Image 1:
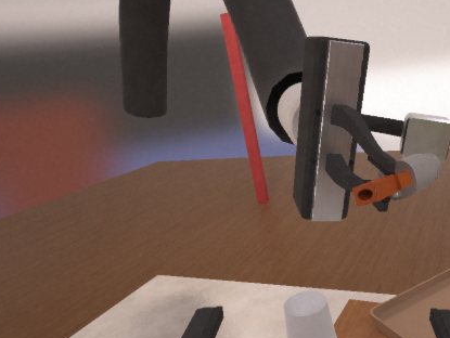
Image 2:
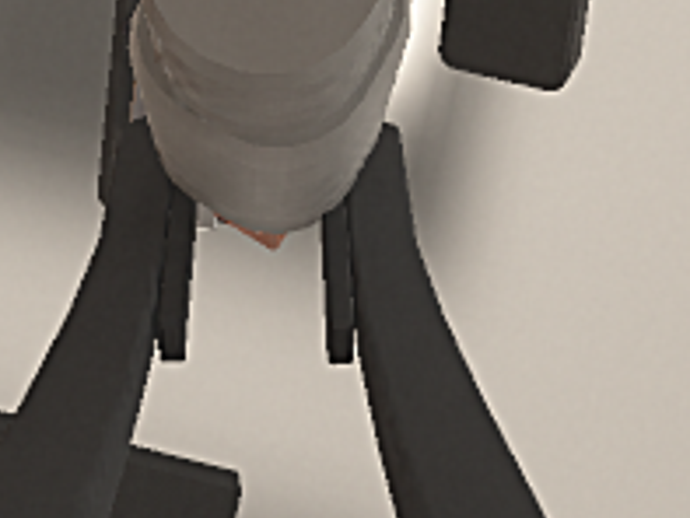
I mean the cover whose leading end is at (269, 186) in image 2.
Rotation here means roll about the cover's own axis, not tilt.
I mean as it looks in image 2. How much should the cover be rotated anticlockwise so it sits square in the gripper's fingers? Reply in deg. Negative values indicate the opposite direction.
30
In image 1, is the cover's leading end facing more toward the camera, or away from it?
Toward
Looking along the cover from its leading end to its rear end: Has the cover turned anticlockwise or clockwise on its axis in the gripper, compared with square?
Anticlockwise
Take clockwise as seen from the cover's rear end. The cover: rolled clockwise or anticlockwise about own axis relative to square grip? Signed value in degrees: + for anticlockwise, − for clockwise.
-30
